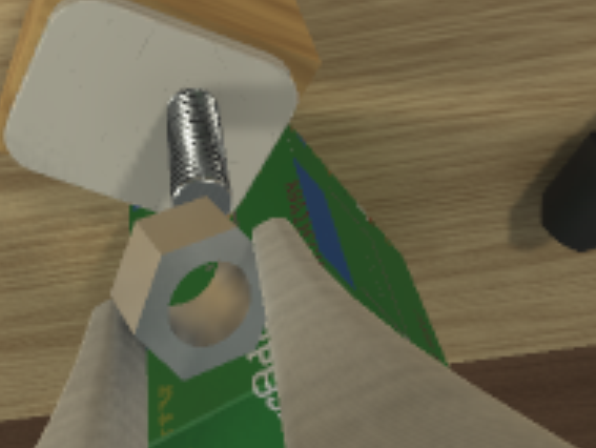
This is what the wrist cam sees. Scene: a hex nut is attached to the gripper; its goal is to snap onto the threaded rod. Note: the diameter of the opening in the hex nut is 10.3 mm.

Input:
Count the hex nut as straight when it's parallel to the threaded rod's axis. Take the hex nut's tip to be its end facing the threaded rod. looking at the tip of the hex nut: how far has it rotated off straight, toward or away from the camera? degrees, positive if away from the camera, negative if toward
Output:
+12.5°
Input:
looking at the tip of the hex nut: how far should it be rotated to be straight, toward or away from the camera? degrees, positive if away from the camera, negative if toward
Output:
-12.5°
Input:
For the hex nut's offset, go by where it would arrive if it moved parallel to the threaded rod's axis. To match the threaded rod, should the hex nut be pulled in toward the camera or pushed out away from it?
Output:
Pushed out
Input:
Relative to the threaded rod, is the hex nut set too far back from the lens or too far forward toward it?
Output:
Too far forward toward the lens, 12 mm.
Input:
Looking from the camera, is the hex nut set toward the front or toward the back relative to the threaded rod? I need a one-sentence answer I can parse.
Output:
It is set toward the front.
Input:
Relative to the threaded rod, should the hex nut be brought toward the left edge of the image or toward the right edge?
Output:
It should be brought toward the right edge.
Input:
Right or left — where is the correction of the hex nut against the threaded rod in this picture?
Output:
Right
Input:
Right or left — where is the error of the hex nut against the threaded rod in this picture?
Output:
Left
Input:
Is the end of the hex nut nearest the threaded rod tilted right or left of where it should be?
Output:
left
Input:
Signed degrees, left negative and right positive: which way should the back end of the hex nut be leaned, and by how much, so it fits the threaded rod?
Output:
-21.8°
